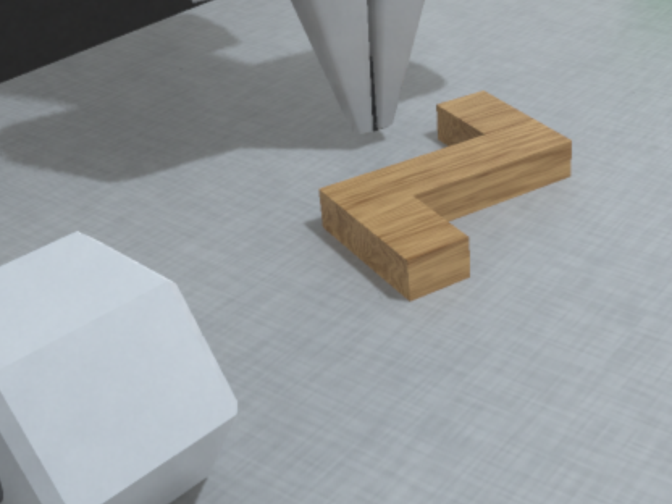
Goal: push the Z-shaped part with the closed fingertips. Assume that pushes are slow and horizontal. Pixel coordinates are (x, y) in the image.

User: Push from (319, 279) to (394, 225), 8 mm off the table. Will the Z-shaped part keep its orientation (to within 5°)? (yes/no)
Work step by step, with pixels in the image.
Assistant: In the image, it goes mostly right.
The center of mass is at (451, 182).
The push's line passes through the center of mass.
Pushing right, through the center of mass, slides it with almost no turn.
Answer: yes
